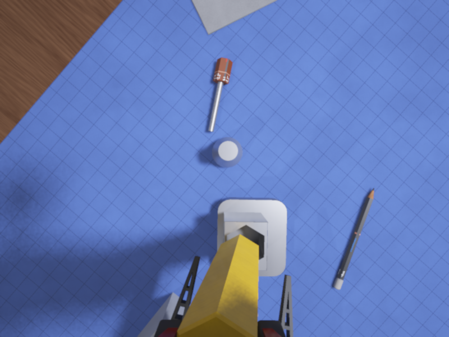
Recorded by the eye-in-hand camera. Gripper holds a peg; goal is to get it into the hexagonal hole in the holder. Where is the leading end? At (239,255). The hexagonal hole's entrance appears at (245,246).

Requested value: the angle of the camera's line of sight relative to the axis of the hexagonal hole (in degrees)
17°

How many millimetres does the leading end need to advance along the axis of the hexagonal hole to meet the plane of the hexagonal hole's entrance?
Hard to tell from this far: roughly 3 to 28 mm. A closer look would help.

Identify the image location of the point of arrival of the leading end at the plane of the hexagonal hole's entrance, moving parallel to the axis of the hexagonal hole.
(238,251)

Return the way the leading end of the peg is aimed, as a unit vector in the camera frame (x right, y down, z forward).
[0.12, -0.01, 0.99]

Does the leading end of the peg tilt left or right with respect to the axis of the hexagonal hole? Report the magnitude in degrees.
Right, 7°

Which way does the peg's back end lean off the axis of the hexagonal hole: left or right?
Left

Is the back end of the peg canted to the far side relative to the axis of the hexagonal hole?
No

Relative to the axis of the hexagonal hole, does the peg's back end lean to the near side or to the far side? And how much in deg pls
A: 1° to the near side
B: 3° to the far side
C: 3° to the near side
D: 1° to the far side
C

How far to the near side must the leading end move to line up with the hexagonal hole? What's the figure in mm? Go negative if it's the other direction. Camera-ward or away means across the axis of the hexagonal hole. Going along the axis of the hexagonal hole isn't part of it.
+3

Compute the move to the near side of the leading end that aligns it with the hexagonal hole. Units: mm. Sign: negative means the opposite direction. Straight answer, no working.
+3
